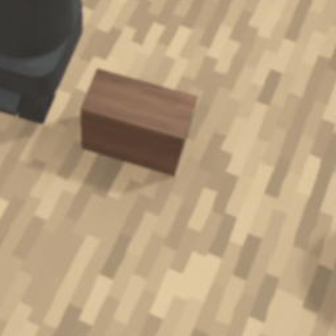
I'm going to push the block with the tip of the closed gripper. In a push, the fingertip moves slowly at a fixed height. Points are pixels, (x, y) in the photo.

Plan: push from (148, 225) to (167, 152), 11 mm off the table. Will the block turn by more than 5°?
Yes
